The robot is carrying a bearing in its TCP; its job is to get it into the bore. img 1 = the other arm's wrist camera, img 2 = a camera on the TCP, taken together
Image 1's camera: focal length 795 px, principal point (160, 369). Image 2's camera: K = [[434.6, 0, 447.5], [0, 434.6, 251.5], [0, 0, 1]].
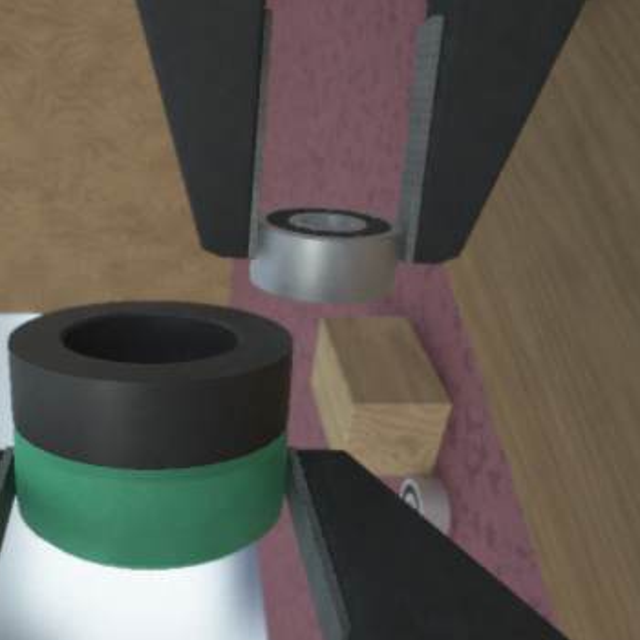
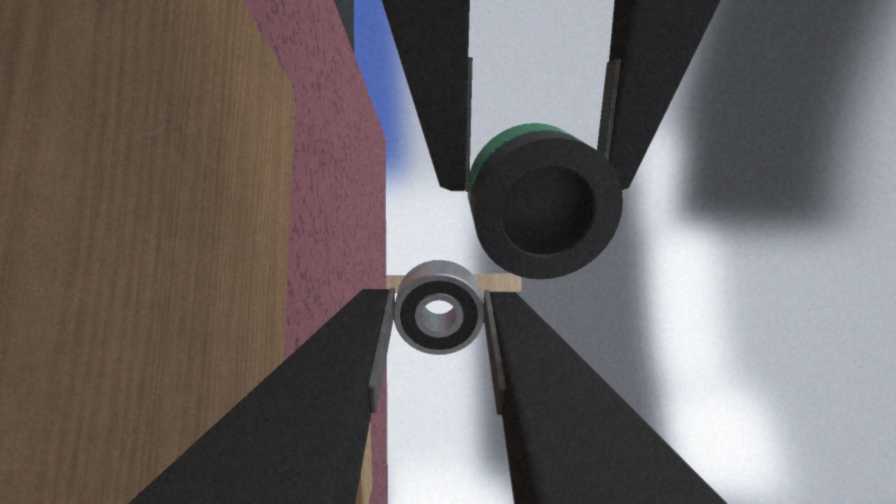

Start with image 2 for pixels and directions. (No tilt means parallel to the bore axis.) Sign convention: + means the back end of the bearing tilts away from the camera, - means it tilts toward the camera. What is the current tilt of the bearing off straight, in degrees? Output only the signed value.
-5
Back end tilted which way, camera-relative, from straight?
Toward the camera.
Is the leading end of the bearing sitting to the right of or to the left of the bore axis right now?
left
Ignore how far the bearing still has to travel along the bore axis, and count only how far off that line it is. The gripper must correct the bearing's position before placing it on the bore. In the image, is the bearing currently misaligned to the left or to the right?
To the left
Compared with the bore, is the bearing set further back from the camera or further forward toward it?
Further back
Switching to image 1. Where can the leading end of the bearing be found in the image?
(320, 280)
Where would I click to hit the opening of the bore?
(150, 334)
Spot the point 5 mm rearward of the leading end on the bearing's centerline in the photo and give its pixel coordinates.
(324, 248)
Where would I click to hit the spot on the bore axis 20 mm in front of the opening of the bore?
(150, 171)
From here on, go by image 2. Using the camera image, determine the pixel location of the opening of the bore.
(548, 213)
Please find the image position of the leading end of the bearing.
(439, 299)
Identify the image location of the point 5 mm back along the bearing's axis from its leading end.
(439, 308)
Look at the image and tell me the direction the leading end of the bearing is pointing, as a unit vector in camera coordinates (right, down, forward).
[-0.01, -0.34, 0.94]
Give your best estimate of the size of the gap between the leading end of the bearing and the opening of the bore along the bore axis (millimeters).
2.0 mm
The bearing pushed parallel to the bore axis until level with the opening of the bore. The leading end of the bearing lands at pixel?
(439, 295)
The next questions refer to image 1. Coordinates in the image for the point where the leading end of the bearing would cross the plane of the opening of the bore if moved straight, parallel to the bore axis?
(319, 293)
